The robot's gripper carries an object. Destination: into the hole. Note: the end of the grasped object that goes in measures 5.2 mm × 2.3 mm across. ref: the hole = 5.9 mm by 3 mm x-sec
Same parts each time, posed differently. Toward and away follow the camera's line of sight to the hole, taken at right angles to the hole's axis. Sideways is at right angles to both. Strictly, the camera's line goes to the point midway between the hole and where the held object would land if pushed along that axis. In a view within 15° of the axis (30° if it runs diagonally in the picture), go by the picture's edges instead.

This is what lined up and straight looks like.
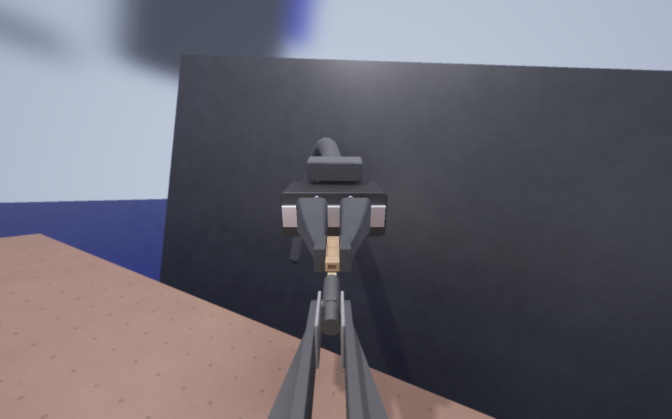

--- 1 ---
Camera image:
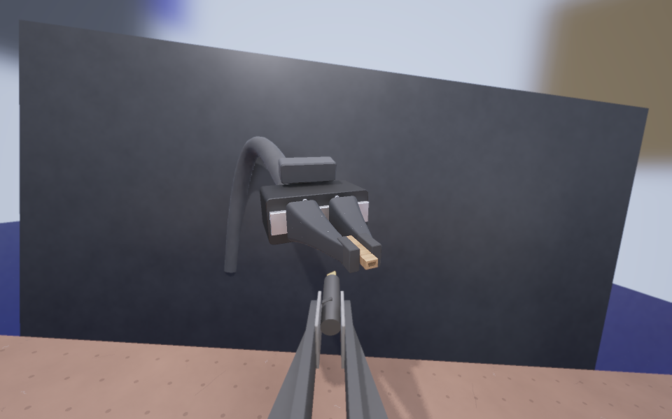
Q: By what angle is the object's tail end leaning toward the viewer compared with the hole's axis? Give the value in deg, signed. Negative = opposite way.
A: 14
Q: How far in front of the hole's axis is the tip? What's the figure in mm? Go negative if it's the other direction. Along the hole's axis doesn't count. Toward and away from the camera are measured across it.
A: 20
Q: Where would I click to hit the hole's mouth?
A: (371, 264)
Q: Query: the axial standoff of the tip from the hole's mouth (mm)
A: 5 mm

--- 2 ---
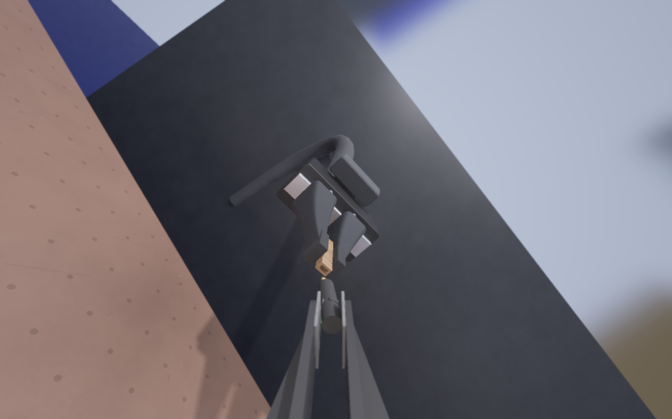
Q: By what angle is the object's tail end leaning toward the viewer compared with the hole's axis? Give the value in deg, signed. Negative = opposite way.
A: 8
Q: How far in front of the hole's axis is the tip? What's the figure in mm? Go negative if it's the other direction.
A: -1
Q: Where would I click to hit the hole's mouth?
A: (323, 269)
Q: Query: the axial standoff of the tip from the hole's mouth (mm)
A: 10 mm

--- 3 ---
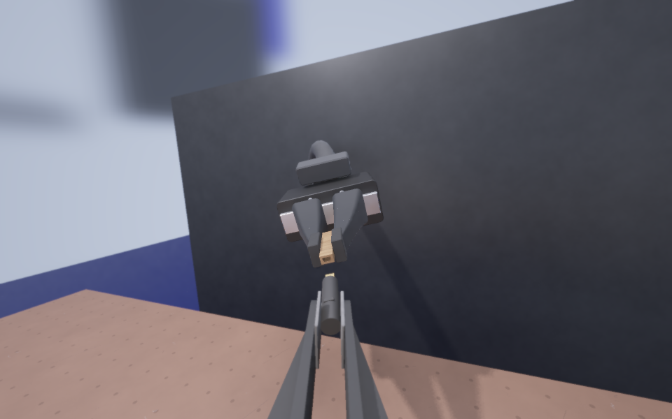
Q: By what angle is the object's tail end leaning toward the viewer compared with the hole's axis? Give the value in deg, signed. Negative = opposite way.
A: 2
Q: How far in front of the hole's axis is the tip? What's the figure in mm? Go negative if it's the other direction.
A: -1
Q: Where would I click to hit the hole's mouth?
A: (326, 259)
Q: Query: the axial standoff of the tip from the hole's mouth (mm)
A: 18 mm

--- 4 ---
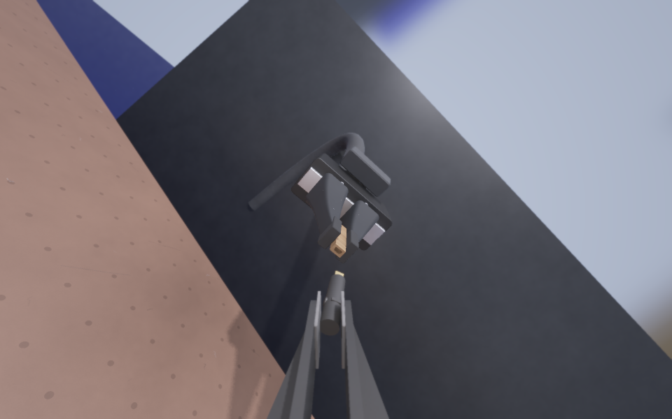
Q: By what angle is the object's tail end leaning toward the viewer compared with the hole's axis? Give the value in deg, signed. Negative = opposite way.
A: -1
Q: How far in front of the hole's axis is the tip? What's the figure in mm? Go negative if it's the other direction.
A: -4
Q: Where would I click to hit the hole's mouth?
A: (337, 250)
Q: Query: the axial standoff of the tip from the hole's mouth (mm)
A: 22 mm

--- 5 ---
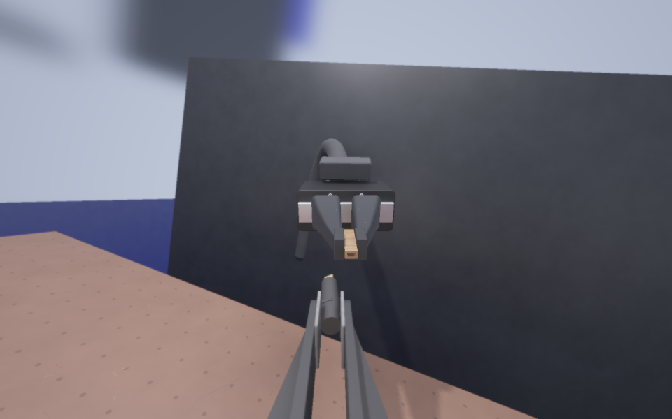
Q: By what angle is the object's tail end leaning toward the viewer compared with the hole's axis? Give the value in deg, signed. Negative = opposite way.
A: 4
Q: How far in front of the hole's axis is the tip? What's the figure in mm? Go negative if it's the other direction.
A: 1
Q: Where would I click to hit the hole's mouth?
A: (351, 254)
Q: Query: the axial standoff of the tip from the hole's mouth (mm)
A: 29 mm
